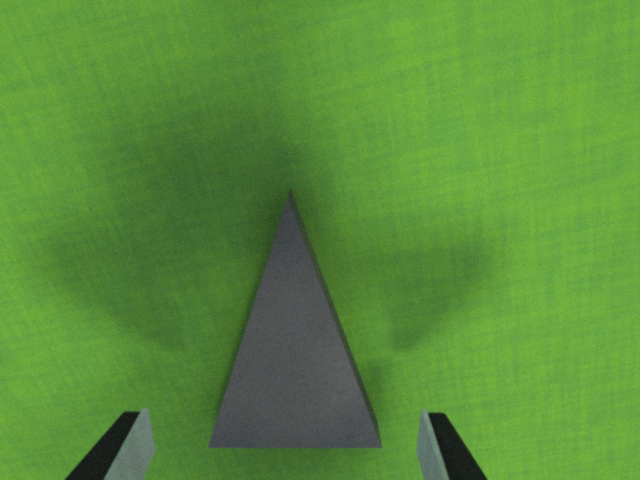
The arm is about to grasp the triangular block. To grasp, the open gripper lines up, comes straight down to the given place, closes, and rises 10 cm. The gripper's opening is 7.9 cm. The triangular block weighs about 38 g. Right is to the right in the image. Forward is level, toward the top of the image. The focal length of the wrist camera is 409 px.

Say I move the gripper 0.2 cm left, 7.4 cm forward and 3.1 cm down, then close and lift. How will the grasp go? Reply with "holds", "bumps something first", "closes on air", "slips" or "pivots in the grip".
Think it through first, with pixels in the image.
Open fingertips: [149, 158] and [411, 160]
Their height above the table: 0.7 cm
Way in: clear.
Between the pads: nothing. They close 0.2 cm to the side of it.
Answer: closes on air

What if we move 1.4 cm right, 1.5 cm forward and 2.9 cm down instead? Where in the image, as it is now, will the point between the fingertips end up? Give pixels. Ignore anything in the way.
[330, 330]

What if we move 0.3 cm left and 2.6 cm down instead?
[281, 371]

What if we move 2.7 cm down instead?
[291, 369]
